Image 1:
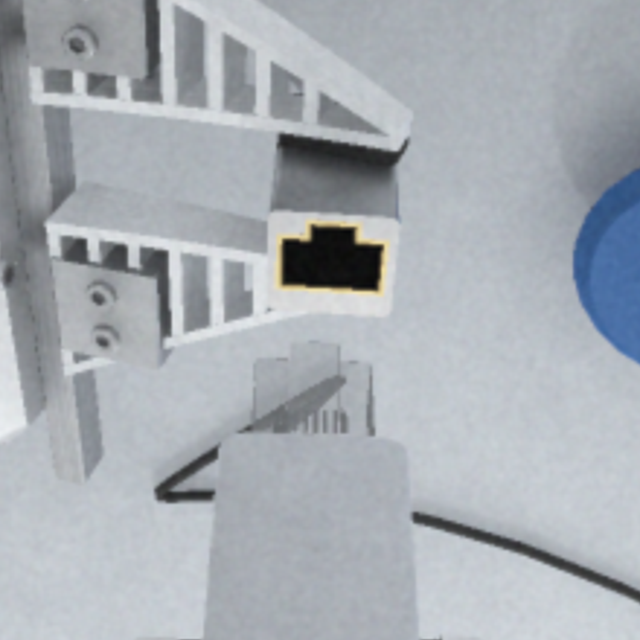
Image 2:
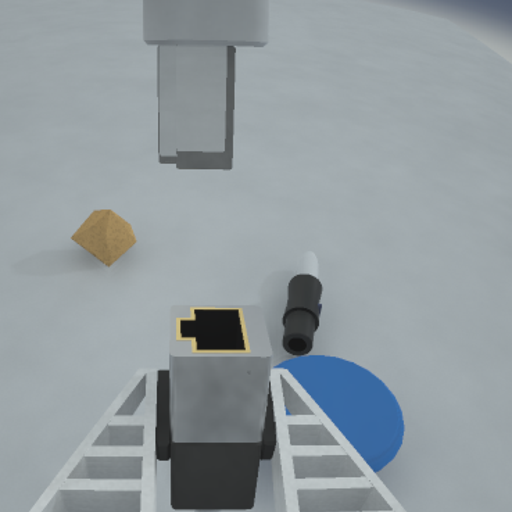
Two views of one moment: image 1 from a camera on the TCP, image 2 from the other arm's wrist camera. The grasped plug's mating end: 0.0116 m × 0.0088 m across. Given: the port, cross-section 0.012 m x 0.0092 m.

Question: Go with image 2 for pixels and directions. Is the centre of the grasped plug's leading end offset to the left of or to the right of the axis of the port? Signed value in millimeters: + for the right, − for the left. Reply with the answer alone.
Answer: -2.9
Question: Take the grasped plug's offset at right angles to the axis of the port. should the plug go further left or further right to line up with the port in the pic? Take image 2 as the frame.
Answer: further right
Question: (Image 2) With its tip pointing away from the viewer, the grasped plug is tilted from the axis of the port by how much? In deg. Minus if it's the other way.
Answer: -2
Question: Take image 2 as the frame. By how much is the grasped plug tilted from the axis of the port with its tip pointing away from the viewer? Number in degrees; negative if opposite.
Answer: -2
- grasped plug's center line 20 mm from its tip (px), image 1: (310, 523)
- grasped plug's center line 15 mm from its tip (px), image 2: (203, 44)
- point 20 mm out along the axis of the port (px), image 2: (223, 201)
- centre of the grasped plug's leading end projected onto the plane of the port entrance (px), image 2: (198, 334)
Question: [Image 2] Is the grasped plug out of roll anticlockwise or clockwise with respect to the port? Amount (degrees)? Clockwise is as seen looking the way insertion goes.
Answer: 0°
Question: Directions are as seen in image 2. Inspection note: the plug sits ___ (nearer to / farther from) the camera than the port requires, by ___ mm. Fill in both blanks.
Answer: Nearer to, 1.7 mm
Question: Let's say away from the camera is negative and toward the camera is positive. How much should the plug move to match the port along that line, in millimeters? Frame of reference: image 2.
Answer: -1.7 mm
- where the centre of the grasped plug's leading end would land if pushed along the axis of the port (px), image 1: (319, 243)
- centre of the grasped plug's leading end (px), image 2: (202, 159)
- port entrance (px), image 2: (218, 328)
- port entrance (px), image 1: (331, 265)
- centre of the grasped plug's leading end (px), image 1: (312, 382)
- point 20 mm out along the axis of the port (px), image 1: (327, 368)
